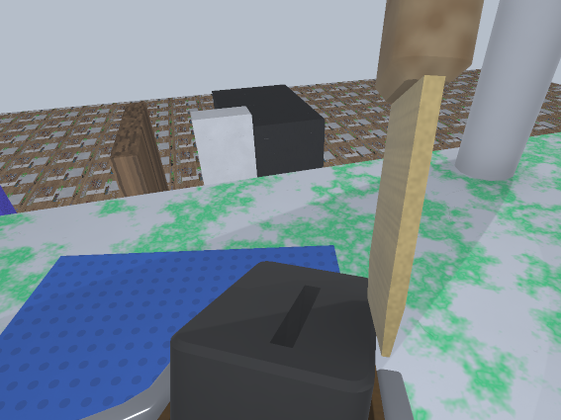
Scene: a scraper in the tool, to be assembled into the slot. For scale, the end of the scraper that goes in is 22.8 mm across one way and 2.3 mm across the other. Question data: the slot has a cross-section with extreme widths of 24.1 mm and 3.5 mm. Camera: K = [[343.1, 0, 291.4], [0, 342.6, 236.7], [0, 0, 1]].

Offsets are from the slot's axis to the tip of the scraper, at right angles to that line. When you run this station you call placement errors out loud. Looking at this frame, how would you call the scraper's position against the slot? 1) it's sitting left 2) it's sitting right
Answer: 2

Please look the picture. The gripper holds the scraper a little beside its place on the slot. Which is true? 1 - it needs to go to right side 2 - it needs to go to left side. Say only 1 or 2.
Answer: 2

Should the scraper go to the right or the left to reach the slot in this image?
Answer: The left

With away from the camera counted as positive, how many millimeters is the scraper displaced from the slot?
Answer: -1 mm

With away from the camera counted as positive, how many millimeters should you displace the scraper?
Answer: 1 mm

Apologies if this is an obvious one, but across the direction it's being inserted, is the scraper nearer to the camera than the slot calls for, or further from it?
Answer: nearer

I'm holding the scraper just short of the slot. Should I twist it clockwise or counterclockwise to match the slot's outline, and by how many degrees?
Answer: Clockwise, 8 degrees.

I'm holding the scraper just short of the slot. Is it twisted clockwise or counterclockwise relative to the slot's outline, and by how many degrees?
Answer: Counterclockwise, 8 degrees.
